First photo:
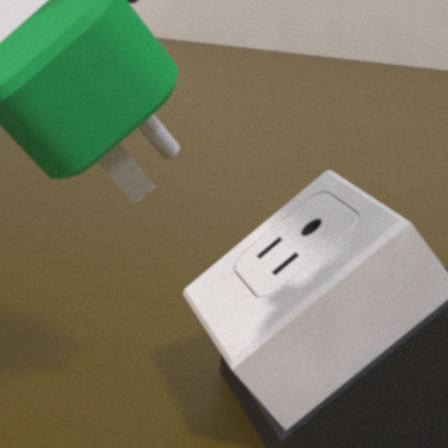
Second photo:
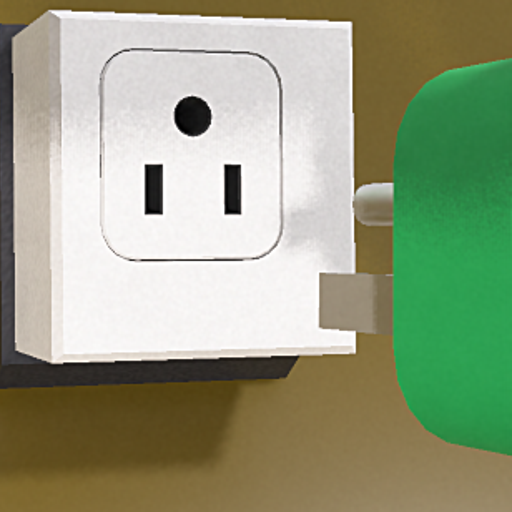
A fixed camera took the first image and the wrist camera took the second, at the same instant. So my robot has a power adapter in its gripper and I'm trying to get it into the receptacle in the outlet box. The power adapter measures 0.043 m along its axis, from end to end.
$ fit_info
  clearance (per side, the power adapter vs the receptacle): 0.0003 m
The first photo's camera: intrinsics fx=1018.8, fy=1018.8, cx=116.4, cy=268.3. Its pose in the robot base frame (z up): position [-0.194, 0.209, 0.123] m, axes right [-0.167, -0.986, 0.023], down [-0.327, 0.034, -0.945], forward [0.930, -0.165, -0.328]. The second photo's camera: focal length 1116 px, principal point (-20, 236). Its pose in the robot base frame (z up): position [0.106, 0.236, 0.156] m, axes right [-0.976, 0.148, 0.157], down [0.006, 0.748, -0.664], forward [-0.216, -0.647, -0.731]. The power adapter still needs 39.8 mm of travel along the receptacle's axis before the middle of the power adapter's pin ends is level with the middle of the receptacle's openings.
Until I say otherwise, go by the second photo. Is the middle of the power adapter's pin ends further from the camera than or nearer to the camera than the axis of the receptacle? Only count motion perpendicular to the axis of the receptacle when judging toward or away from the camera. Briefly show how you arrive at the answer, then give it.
The second photo: tip at (365, 255), receptacle at (193, 155)
The first photo: tip at (153, 169), receptacle at (293, 242)
Let g be the gap along the axis, d the offset away from the second photo's camera, and s the offset downward in the second photo
s ≈ 15.3 mm
In the second photo it looks 17.0 mm out along the axis: 0.4 g + 0.91 d - 0.1 s = 17.0
In the first photo it looks 33.5 mm out along the axis: 0.9 g - 0.43 d - 0.07 s = 33.5
Solving: g = 39.8 mm, d = 2.9 mm
Answer: Further
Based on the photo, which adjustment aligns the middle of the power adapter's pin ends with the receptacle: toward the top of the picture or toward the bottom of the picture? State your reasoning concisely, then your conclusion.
Tip at (365, 255), receptacle at (193, 155)
Gap along the axis ≈ 39.8 mm
Pushed straight in, it lands at (220, 254)
Its miss has a component of 101.4 px toward the bottom of the picture
Scale that way ≈ 6.63 px/mm
Offset = 101.4 / 6.63 = 15.3 mm
Answer: Up
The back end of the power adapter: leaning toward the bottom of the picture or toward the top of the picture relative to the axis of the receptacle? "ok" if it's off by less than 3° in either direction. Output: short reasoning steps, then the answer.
Tip at (365, 255)
10 mm back along its center line: (431, 256)
If it were straight, that would be at (417, 256)
The difference has a component of 1.7 px toward the bottom of the picture
At about 9.27 px/mm, that's 1.7 / 9.27 = 0.2 mm
Its back end leans asin(0.2 / 10) = 1° that way, so its tip points toward the top of the picture
Answer: ok
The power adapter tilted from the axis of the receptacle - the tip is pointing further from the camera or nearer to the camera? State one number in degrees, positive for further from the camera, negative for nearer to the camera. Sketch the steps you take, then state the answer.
If it were straight, the power adapter would be seen about 32° from end-on
It's seen about 42° from end-on
Its back end leans 42 - 32 = 10° further from the camera, so its tip points nearer to the camera
Answer: -10
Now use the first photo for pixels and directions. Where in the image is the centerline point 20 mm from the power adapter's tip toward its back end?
(102, 109)
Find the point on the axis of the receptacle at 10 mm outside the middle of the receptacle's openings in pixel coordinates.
(270, 214)
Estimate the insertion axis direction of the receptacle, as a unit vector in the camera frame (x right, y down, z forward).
[0.63, 0.69, 0.36]
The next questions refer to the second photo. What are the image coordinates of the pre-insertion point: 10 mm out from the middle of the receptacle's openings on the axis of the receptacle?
(221, 149)
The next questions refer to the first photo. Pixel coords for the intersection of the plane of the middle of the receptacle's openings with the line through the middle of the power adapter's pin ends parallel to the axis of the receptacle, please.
(251, 286)
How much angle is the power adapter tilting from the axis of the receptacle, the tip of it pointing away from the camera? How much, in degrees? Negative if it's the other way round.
10
